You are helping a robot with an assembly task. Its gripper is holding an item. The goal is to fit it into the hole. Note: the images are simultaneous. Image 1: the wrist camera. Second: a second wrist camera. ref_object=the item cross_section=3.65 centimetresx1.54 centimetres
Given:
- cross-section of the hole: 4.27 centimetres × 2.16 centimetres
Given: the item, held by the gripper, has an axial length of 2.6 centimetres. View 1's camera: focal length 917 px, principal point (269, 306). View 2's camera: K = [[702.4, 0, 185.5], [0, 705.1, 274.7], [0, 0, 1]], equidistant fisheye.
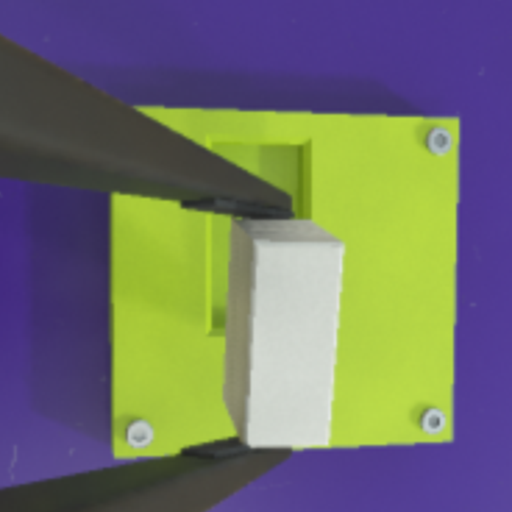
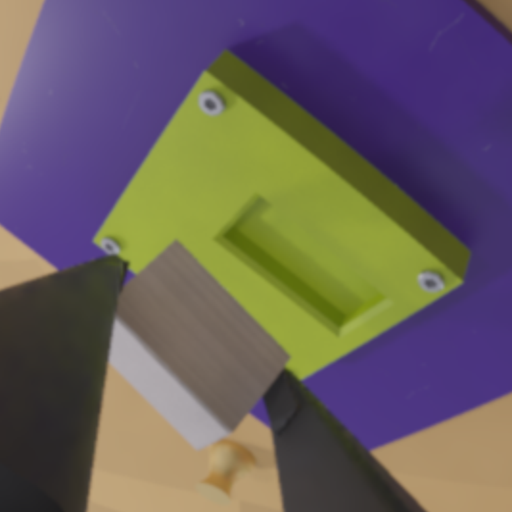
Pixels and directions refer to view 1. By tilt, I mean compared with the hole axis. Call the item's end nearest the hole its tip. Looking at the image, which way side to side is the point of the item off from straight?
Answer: Right
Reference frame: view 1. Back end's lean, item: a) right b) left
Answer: b
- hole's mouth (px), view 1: (259, 236)
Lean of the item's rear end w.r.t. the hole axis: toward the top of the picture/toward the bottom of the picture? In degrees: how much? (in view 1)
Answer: down, 10 degrees
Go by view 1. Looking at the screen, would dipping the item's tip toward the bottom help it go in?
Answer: Yes
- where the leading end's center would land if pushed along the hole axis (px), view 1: (235, 298)
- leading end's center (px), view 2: (219, 310)
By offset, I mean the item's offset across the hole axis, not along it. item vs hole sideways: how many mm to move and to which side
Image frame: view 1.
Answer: 5.6 mm, right
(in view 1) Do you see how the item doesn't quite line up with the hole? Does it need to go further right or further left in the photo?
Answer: It needs to go further right.
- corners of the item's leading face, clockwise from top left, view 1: (233, 220), (305, 222), (294, 394), (225, 394)
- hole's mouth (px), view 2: (301, 270)
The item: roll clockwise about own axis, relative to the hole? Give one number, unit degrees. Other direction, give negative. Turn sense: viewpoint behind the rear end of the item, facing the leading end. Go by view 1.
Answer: +1
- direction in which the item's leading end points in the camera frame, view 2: [0.57, -0.55, 0.62]
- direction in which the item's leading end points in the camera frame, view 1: [-0.19, -0.25, 0.95]
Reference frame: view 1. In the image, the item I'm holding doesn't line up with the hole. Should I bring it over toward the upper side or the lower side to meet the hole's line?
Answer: upper
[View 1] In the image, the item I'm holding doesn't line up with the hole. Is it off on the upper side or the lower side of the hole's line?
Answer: lower
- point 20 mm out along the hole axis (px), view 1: (280, 237)
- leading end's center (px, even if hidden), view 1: (264, 309)
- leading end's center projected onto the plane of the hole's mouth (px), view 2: (269, 226)
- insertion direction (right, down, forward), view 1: [-0.23, -0.08, 0.97]
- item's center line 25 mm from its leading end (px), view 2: (154, 380)
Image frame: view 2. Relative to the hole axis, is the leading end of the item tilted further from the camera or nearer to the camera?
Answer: further
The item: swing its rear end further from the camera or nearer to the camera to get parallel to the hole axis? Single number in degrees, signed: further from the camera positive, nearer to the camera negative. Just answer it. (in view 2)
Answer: +4
